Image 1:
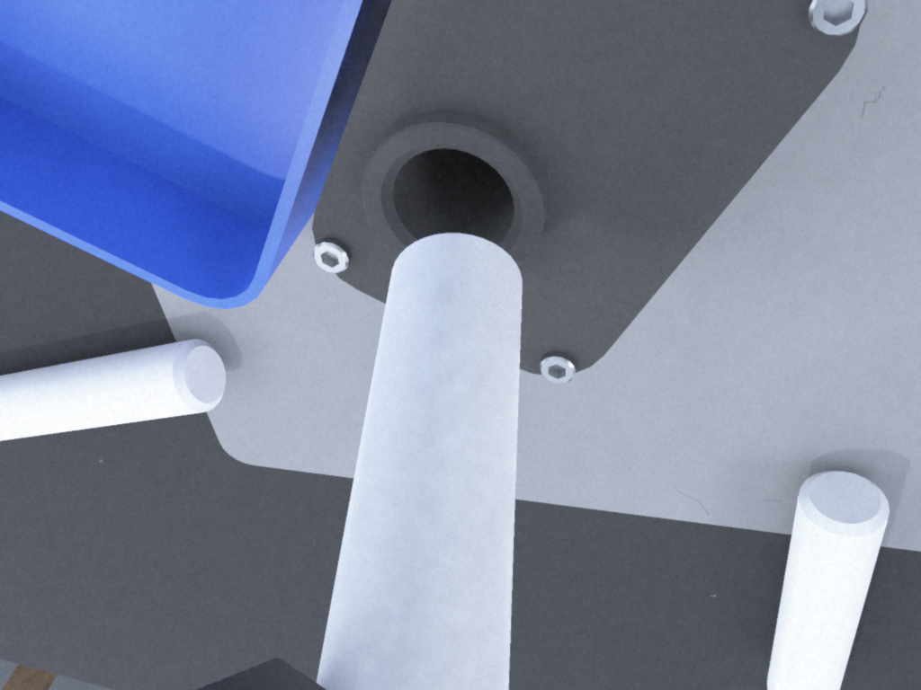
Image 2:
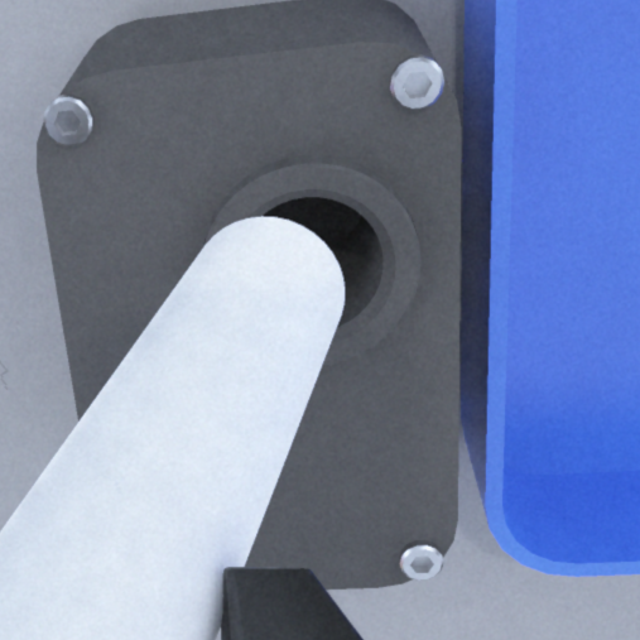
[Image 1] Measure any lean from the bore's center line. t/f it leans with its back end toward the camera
false
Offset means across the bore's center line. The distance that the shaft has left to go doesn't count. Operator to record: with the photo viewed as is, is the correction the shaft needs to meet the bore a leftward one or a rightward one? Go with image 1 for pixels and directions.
Leftward
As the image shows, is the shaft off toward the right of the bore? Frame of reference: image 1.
Yes
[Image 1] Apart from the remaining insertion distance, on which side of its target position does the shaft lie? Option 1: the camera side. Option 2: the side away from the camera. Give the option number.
2
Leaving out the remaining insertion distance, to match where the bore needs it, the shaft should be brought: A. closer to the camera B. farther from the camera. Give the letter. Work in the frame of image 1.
A
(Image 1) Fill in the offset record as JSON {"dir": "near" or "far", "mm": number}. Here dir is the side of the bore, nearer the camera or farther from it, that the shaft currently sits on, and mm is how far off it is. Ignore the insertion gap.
{"dir": "far", "mm": 3}
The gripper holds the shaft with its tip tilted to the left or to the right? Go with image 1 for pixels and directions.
The tip is tilted to the left.
